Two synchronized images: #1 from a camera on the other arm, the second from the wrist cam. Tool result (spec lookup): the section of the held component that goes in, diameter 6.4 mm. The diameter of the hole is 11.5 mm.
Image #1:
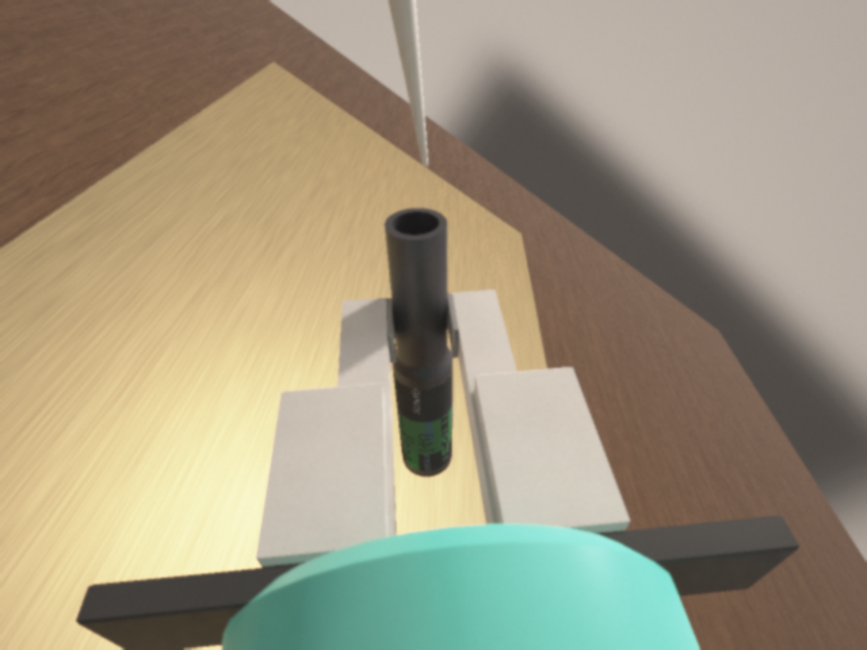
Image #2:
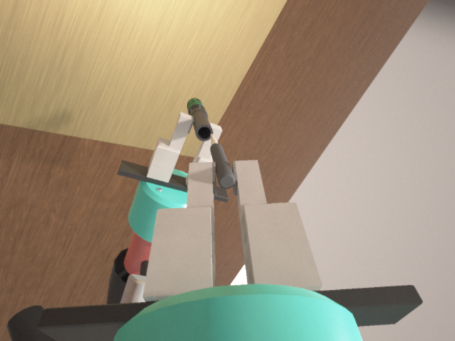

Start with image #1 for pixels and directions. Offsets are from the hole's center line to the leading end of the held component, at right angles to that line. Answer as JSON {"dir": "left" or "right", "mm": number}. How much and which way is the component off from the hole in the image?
{"dir": "right", "mm": 2.8}
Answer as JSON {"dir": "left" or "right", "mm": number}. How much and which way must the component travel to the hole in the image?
{"dir": "left", "mm": 2.8}
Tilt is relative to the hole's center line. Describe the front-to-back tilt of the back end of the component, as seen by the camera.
Leaning away from the camera
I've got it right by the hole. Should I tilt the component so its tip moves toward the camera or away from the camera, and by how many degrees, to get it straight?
Tip away from the camera, 5°
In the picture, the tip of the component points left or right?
right
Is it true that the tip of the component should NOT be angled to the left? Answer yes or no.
no
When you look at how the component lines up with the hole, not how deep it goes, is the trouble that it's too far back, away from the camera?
Yes
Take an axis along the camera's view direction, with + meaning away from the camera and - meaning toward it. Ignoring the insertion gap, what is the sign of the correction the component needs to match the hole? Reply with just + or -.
-
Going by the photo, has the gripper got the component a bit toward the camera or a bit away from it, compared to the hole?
A bit away from the camera, 4.3 mm.
